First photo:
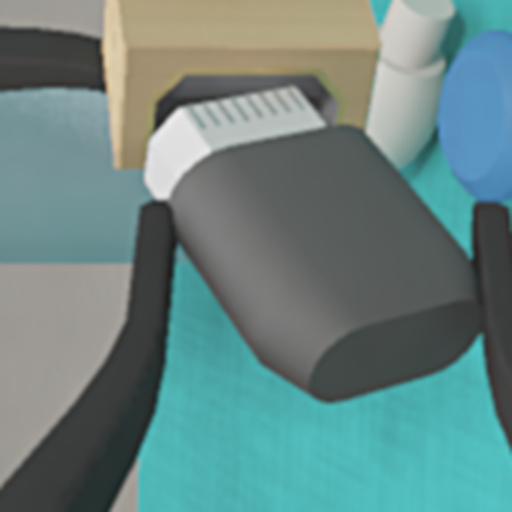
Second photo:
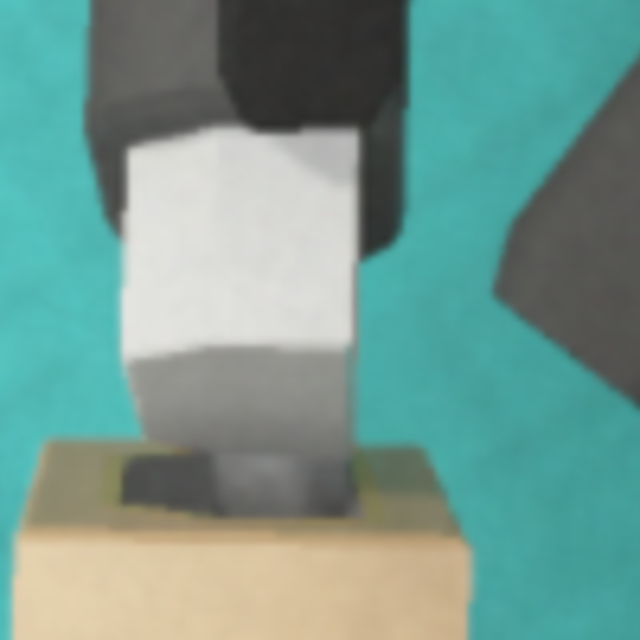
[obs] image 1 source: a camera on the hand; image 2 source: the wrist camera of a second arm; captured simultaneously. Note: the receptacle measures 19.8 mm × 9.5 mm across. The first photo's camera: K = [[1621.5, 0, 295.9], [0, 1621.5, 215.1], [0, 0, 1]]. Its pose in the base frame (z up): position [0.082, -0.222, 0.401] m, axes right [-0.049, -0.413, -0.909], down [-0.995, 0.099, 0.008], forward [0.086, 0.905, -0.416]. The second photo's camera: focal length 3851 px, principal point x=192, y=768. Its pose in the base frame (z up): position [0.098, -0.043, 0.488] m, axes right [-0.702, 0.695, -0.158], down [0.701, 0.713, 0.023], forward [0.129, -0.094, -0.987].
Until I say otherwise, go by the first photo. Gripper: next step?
Swing the held power plug's tail end 20° left and 6° toward the camera, pivoting on its tip. Turn it 3° counterclockwise, as seen from its tail end. Move the held power plug 0.0020 m right. Then slide it straight in.
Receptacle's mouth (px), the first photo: x=246, y=109
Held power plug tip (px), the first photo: x=231, y=129
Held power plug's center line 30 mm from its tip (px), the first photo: x=375, y=320
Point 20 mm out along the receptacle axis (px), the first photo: x=271, y=234
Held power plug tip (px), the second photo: x=241, y=405
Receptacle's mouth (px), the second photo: x=238, y=482
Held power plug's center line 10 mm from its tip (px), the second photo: x=250, y=162
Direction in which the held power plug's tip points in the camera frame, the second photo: [-0.04, 0.99, -0.14]
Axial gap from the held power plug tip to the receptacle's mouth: 0.0034 m
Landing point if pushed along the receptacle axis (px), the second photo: x=239, y=489
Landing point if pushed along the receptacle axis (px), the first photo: x=227, y=109
